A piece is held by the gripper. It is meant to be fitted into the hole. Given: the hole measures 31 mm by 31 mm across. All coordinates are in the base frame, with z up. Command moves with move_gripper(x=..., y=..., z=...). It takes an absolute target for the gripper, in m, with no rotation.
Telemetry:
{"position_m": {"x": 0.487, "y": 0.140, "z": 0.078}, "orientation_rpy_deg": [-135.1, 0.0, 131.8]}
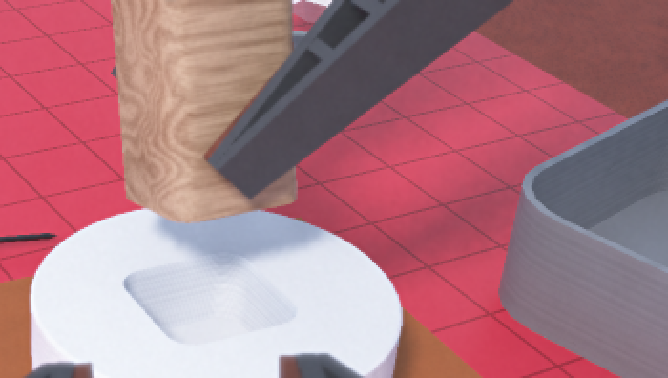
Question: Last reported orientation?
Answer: [-135.1, 0.0, 131.8]

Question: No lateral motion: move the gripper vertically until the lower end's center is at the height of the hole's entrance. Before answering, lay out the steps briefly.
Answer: Now at {"x": 0.487, "y": 0.140, "z": 0.078}
Move by {"x": 0.000, "y": 0.000, "z": -0.020}
x: 0.487 + 0.000 = 0.487
y: 0.140 + 0.000 = 0.140
z: 0.078 - 0.020 = 0.058
Answer: move_gripper(x=0.487, y=0.140, z=0.058)
